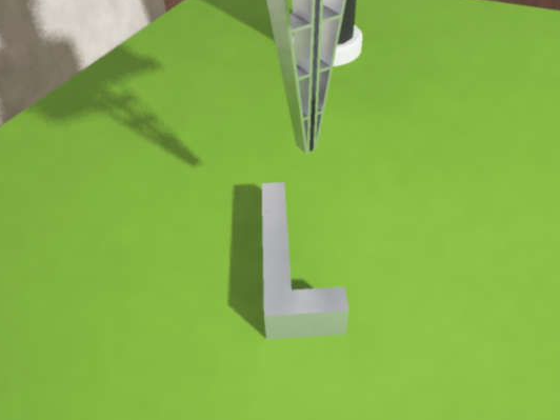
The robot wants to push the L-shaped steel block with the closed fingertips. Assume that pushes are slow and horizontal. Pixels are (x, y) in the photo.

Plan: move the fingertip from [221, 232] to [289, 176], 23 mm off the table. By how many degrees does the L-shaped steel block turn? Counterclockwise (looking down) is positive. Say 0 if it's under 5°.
-13

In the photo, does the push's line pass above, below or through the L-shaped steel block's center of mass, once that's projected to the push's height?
Above it

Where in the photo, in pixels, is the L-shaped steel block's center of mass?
[285, 265]
